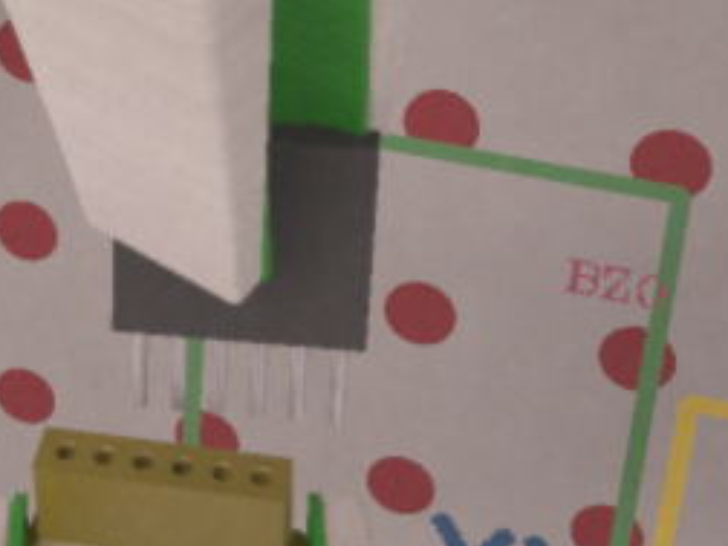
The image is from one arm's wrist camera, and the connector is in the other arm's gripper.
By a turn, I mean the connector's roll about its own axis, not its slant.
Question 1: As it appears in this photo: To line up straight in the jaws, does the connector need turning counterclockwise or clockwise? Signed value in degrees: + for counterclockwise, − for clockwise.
-33
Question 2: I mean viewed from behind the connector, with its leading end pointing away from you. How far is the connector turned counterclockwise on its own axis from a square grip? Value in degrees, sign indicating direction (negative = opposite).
+33
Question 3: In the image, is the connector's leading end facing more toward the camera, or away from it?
away
